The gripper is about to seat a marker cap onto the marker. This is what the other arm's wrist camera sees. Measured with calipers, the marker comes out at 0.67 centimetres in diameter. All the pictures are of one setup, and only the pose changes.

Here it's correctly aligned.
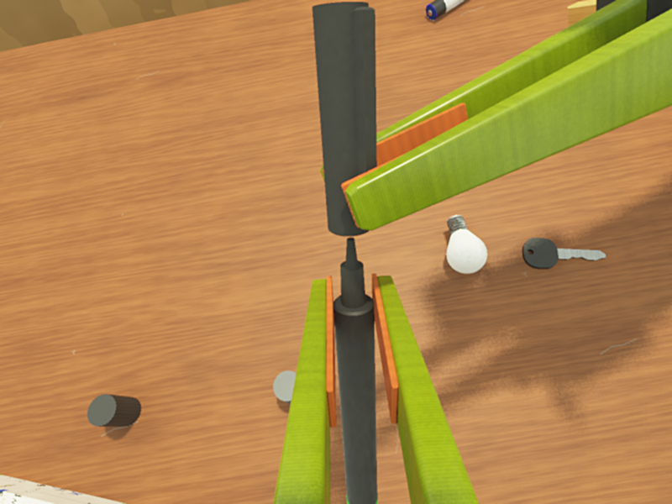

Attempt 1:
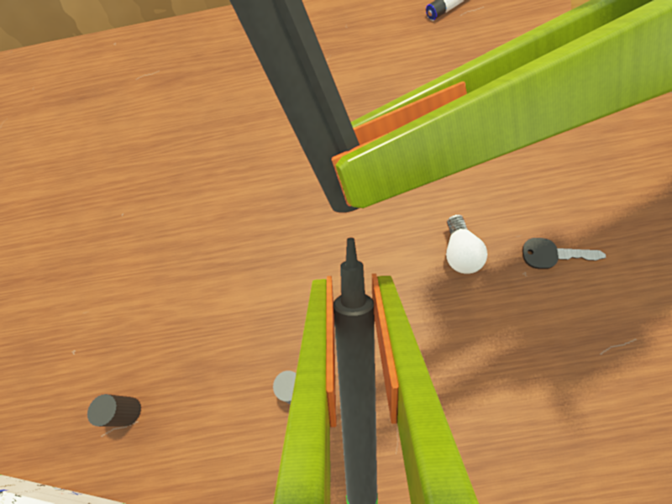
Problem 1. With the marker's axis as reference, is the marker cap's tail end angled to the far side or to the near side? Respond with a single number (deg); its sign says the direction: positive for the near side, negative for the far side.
10

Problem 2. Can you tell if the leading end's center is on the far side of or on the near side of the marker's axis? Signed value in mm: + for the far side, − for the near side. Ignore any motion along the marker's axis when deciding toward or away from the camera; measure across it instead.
-1.6
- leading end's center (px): [353, 199]
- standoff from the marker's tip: 10.8 mm

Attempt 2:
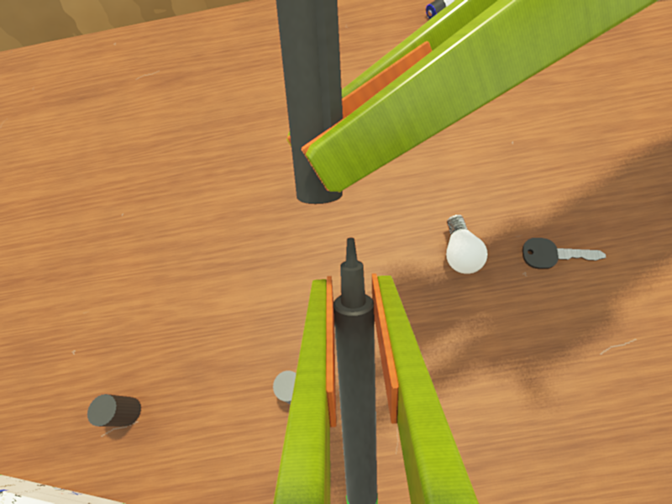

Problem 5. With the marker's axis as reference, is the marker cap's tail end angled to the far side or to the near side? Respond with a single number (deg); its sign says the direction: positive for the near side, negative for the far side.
0
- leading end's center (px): [319, 196]
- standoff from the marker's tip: 11.4 mm

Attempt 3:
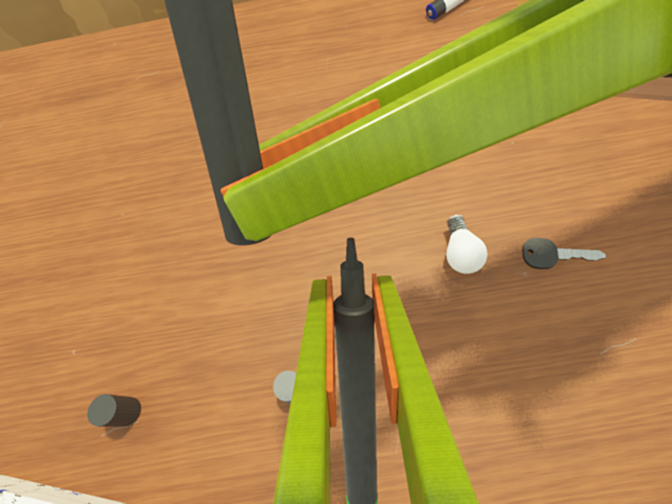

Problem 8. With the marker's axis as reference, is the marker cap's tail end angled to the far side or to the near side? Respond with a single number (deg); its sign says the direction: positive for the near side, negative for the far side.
3

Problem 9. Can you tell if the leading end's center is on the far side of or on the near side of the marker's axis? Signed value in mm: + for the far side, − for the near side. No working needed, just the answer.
-5.5
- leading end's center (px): [250, 234]
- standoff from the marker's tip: 6.1 mm

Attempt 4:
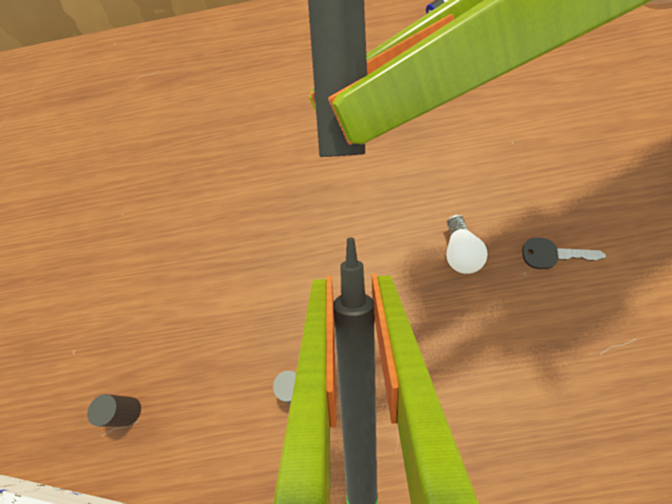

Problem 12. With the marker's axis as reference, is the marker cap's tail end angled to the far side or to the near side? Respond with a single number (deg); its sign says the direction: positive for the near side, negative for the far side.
-12

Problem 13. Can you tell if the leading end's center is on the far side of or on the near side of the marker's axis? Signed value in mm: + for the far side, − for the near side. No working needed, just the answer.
3.8
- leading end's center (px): [342, 155]
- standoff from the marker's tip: 19.9 mm

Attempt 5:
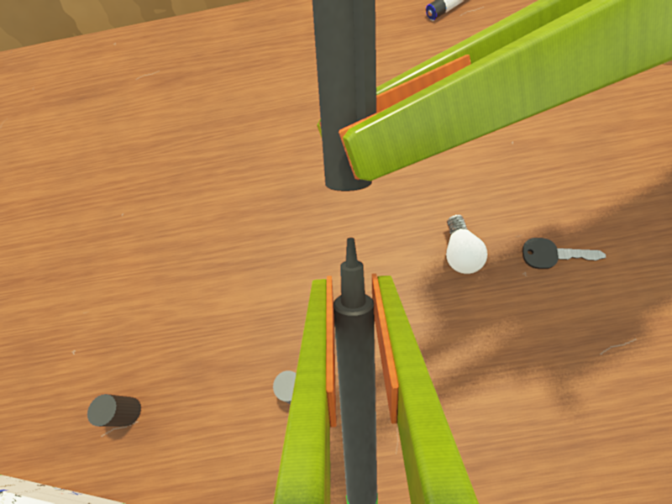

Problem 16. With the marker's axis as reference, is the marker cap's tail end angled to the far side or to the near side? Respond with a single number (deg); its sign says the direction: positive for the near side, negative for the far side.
0

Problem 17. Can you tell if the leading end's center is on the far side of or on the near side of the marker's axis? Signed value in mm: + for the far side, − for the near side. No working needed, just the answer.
0.0
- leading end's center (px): [348, 184]
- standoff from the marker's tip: 14.0 mm

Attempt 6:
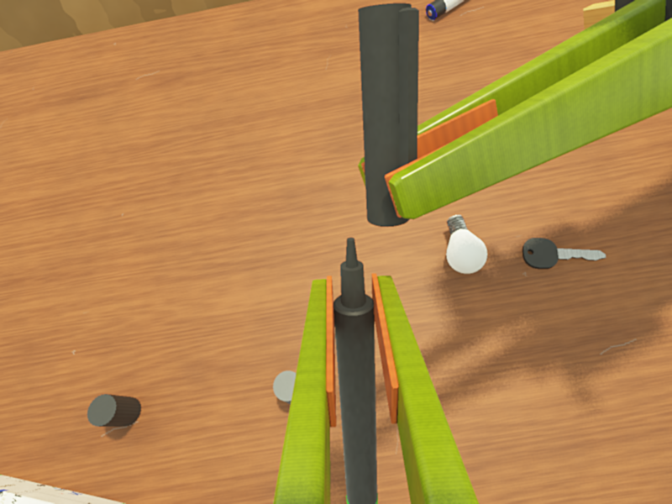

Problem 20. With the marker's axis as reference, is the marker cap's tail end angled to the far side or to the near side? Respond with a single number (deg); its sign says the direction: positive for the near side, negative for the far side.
-1

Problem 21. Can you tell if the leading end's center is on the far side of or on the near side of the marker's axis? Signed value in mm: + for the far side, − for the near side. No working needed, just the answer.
5.5
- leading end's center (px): [388, 219]
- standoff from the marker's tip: 2.8 mm
